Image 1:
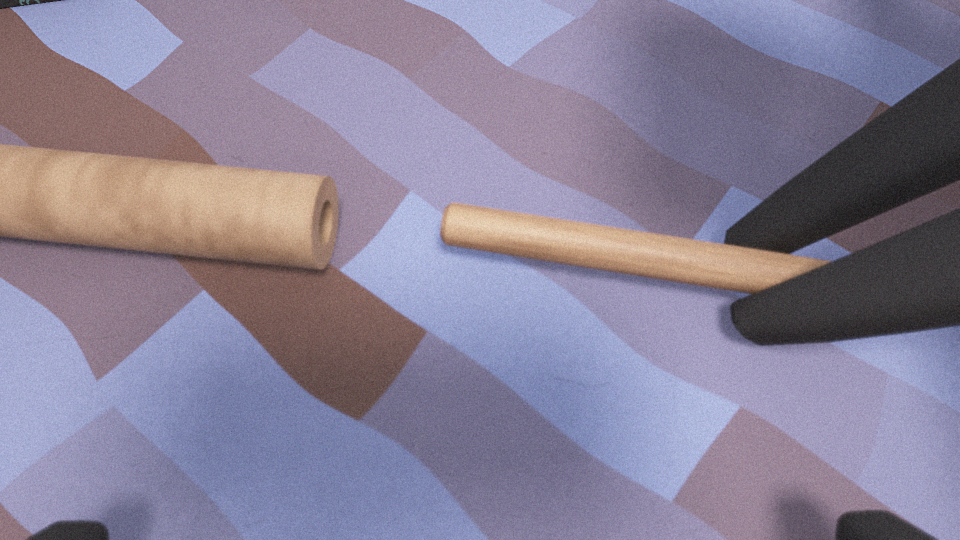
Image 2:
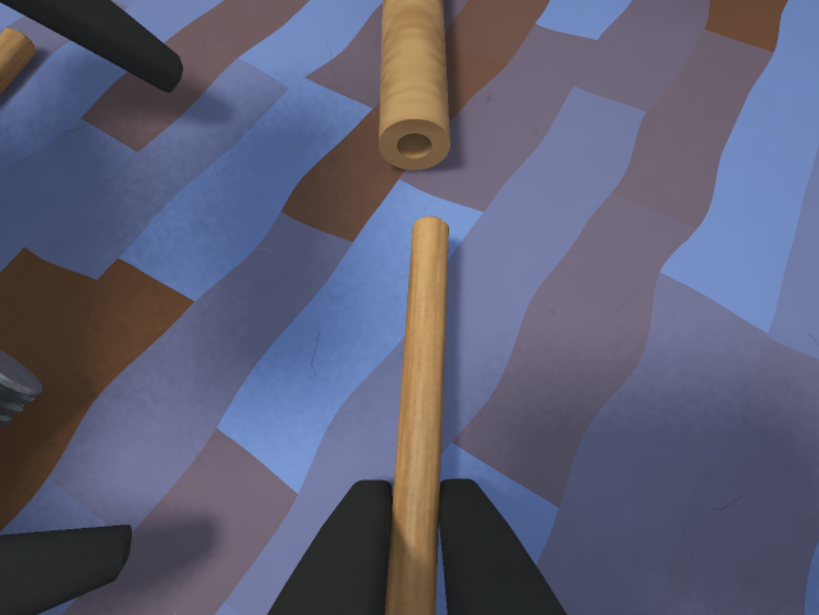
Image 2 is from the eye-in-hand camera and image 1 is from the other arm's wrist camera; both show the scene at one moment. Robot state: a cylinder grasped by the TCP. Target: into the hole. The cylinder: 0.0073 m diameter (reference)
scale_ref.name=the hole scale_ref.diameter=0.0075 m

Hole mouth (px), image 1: x=325, y=222
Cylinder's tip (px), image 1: x=443, y=222
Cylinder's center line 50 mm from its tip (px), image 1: x=747, y=270
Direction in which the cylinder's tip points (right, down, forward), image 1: [-0.98, -0.16, 0.08]
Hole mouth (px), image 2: x=414, y=146
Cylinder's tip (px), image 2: x=431, y=223
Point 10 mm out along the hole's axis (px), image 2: x=414, y=183
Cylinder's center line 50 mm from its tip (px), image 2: x=416, y=492
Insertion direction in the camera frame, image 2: [-0.01, -0.91, 0.42]
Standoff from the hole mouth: 19.0 mm
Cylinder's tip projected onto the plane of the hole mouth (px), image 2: x=429, y=149
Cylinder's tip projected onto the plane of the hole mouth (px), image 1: x=331, y=211
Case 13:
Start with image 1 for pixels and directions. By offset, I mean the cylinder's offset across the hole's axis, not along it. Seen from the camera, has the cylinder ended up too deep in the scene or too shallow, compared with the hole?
Too deep
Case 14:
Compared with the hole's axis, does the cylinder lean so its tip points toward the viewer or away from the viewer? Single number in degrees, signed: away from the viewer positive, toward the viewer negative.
2
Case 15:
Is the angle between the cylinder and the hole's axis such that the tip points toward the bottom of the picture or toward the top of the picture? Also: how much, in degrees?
Up, 3°
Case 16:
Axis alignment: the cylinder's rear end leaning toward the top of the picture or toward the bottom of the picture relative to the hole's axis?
Down
